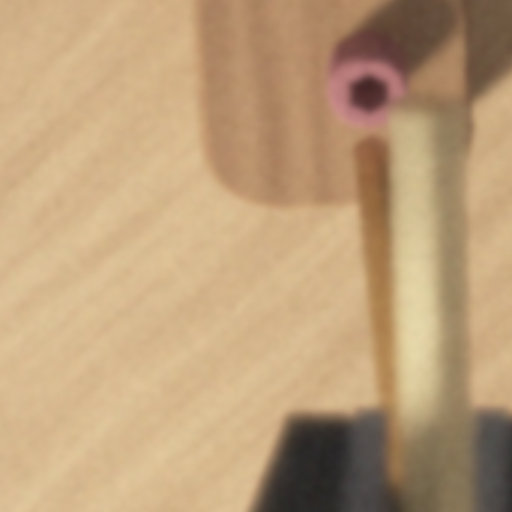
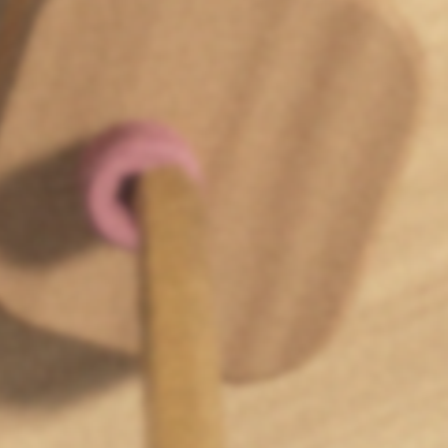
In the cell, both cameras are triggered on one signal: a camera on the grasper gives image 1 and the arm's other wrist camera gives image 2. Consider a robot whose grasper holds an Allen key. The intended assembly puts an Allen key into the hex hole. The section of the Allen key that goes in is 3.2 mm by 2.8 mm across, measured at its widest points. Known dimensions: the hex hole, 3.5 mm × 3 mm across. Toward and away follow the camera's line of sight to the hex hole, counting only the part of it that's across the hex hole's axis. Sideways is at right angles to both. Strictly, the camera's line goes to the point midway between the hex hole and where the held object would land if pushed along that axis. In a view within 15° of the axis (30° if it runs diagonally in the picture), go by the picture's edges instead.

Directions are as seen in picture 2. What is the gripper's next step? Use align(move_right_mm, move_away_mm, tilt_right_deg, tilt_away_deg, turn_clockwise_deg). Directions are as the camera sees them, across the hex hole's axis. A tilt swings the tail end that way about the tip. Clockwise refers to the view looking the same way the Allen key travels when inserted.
align(-1.2, 1.7, 6, -7, 0)

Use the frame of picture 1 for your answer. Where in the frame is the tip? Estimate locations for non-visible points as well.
(372, 154)

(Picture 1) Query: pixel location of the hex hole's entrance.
(369, 93)

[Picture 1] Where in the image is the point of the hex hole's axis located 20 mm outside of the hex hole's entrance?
(377, 225)

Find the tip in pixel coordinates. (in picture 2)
(167, 189)

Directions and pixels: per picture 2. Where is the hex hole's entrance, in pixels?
(144, 198)

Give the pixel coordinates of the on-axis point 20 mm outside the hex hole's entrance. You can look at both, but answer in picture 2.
(183, 314)

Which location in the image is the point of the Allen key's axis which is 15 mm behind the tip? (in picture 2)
(176, 323)

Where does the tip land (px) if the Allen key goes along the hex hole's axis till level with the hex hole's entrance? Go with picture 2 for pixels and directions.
(156, 160)

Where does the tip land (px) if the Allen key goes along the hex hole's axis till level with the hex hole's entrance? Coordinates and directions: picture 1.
(370, 119)

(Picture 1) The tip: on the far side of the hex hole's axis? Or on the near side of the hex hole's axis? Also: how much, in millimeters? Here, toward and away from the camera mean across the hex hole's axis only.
2.0 mm to the far side

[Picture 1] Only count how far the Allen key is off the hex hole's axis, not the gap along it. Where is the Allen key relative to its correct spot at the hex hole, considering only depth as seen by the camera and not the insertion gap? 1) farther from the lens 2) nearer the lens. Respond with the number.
1
